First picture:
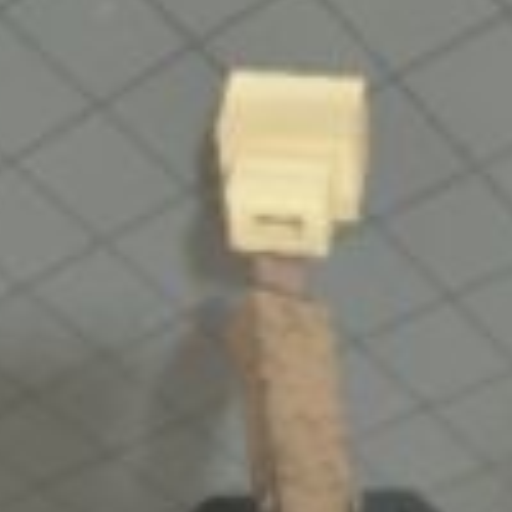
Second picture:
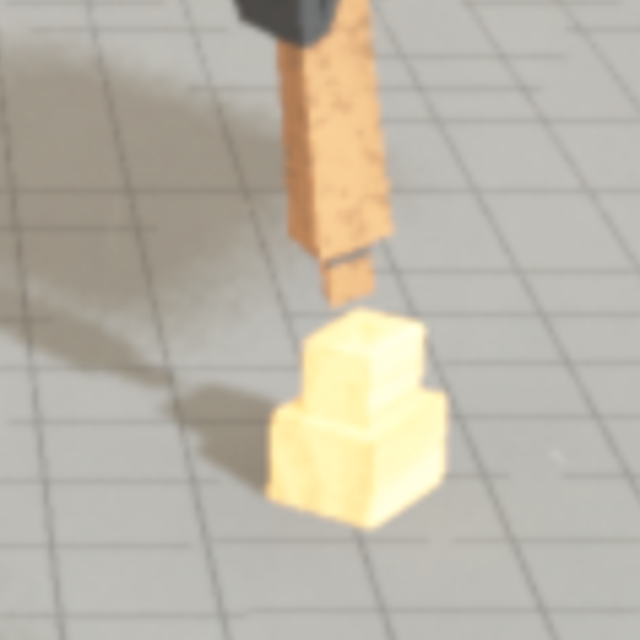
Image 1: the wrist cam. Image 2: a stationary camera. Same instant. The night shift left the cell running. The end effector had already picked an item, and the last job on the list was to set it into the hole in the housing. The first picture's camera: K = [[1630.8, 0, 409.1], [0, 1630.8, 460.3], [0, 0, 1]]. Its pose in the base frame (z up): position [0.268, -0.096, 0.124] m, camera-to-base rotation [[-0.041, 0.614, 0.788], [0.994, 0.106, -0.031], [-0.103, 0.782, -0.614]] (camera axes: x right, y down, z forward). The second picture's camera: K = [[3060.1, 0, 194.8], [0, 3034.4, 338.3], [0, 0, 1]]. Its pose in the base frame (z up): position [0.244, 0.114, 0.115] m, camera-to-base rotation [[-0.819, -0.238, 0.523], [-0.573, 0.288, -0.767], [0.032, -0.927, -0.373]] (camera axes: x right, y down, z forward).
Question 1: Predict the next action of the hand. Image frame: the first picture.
Tilt the item's back end 14° to the left and 3° away from the viewer, pivoting on its tip. Turn it 29° anticlockwise, as seen from its back end. Shift the item 2 mm toward the viewer. Then push it straight in.
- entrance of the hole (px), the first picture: (276, 228)
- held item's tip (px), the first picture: (271, 267)
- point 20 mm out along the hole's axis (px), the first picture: (242, 382)
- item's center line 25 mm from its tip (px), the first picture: (297, 465)
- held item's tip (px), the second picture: (345, 294)
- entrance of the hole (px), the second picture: (364, 330)
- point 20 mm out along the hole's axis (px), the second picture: (375, 130)
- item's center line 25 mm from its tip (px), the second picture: (325, 64)
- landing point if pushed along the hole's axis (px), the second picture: (344, 324)
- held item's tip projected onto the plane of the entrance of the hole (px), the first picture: (276, 245)

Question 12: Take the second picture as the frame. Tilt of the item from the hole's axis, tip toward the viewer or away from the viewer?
away

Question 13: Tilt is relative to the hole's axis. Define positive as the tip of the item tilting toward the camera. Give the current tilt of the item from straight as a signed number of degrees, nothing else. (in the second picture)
-13
